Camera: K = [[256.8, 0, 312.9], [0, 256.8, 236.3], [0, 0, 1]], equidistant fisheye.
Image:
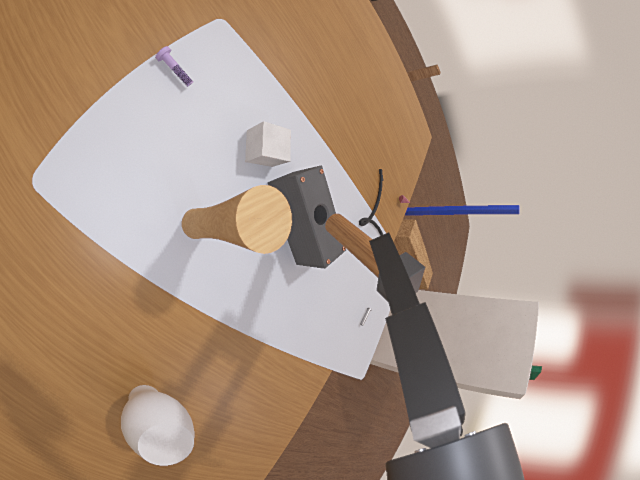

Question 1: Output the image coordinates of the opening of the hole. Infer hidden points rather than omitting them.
(321, 215)

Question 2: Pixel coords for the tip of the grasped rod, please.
(333, 222)

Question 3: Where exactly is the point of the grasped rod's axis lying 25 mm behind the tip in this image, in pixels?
(349, 236)

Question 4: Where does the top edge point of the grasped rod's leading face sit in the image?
(335, 214)

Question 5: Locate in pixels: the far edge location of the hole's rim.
(328, 214)

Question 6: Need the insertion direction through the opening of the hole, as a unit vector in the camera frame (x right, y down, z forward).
[-0.72, -0.02, 0.69]

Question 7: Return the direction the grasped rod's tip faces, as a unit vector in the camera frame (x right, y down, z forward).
[-0.49, -0.49, 0.72]

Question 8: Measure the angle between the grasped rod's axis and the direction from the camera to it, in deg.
45

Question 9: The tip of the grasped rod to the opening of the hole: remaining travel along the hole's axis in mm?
23 mm

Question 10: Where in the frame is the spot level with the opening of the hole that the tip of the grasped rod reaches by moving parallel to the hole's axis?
(314, 222)

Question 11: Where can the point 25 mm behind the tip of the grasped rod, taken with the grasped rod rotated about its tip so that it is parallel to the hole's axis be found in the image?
(356, 221)

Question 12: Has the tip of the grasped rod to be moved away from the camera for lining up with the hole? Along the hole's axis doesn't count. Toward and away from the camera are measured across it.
Yes

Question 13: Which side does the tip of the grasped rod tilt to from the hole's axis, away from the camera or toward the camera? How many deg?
14° away

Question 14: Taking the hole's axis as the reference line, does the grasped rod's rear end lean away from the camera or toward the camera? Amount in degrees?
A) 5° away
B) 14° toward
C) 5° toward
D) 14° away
B

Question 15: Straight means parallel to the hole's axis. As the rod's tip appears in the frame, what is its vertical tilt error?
Tip tilted up

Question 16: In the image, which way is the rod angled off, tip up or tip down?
Tip up

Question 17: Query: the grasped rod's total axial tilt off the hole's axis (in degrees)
31
